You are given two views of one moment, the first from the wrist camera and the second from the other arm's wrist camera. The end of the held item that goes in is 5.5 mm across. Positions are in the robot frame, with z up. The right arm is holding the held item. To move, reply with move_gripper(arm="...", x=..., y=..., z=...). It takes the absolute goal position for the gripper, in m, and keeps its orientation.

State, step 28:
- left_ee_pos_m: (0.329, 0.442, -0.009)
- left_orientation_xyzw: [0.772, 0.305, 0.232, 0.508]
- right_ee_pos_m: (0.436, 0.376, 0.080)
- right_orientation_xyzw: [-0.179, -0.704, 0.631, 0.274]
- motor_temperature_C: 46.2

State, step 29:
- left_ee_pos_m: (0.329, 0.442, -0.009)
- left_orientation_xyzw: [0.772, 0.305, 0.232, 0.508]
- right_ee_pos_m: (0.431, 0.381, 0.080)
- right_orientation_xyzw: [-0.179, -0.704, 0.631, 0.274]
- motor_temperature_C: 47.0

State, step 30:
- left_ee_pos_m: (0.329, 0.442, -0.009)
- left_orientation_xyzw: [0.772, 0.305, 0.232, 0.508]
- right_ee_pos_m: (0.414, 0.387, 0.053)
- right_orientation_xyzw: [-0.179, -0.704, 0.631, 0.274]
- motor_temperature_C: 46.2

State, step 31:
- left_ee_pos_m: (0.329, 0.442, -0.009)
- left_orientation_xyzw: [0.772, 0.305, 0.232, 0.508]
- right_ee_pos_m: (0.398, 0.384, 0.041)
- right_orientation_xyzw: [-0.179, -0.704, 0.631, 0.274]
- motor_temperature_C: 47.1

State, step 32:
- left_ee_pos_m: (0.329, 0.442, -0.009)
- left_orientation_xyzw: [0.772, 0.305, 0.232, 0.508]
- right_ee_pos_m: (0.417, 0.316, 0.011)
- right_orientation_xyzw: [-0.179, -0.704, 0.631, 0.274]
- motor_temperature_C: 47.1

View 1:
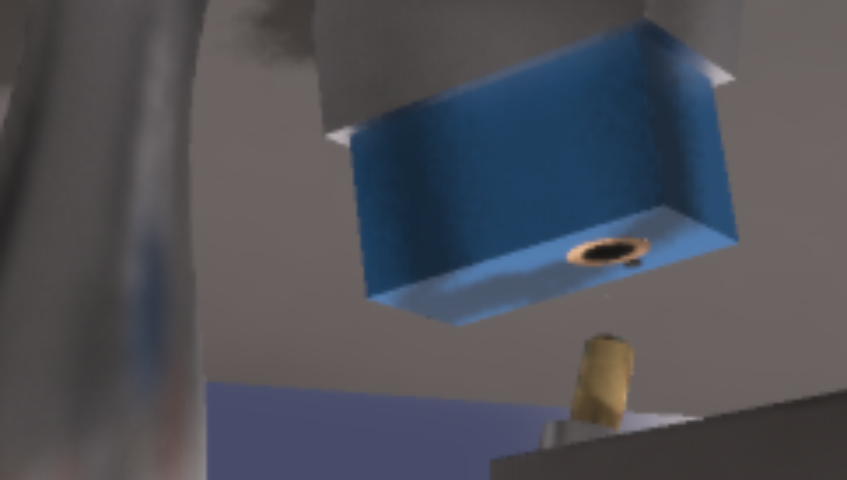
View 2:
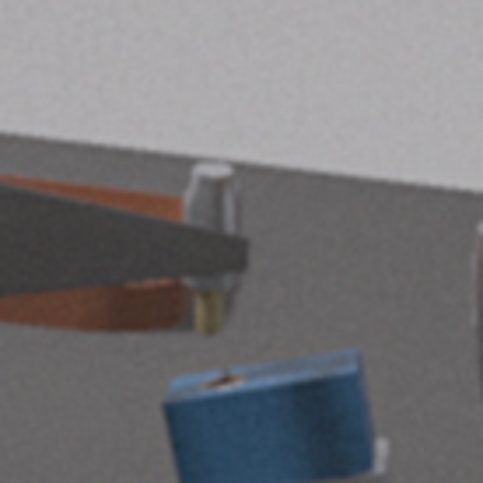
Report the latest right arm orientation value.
[-0.179, -0.704, 0.631, 0.274]

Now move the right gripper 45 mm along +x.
move_gripper(arm="right", x=0.462, y=0.316, z=0.011)
